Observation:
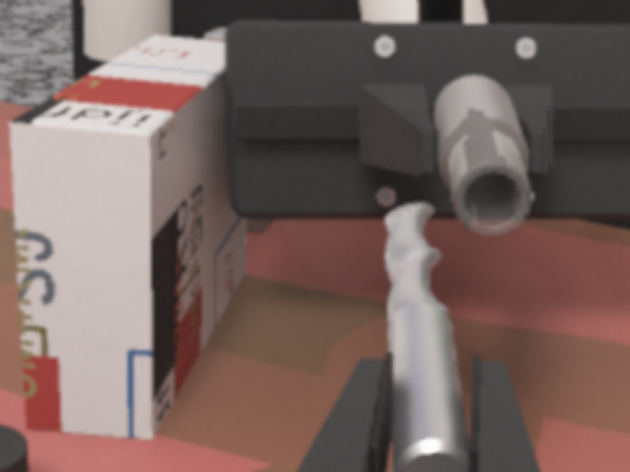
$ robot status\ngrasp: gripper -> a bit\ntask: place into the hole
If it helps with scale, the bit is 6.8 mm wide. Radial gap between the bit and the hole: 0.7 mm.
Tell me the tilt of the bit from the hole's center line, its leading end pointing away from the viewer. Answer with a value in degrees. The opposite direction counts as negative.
0

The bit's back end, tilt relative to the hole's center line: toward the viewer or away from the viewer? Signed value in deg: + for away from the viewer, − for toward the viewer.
0

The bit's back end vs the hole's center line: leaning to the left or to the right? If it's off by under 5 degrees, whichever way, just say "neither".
neither

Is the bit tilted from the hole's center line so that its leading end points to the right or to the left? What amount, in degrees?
1 degree left

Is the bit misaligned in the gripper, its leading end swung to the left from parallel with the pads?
yes

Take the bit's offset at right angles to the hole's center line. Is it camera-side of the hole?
Yes.
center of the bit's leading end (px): (409, 215)
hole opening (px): (492, 200)
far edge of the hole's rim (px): (495, 227)
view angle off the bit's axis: 19 degrees
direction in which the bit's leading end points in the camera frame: [-0.09, -0.40, 0.91]
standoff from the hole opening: 9.8 mm
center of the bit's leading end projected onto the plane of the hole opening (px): (409, 192)
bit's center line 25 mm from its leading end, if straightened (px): (410, 286)
